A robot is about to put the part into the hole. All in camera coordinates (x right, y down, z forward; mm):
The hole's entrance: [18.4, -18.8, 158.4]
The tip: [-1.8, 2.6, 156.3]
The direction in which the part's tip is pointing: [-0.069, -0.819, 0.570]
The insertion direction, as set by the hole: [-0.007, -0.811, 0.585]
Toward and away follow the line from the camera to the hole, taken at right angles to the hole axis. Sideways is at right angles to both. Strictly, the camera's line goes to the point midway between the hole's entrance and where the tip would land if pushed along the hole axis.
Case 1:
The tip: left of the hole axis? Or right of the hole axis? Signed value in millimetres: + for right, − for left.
-21.1

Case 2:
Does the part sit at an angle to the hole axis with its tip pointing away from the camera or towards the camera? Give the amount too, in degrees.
Towards, 1°

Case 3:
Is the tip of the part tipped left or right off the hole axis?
Left

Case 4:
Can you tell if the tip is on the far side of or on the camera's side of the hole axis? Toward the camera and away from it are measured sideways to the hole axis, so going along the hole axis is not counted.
Far side
